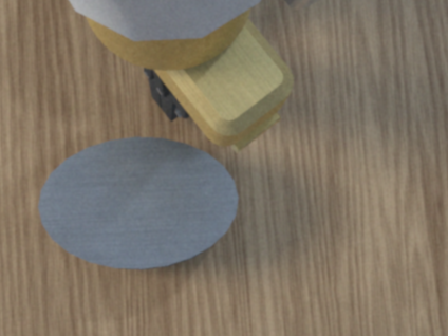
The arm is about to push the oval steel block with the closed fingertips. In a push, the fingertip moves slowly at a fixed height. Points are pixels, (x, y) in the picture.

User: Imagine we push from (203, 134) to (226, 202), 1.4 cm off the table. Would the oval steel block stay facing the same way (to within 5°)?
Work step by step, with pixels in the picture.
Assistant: In the picture, it goes mostly down.
The center of mass is at (140, 205).
The push's line passes right of the center of mass.
Pushing down, right of the center of mass, turns it clockwise.
Answer: No
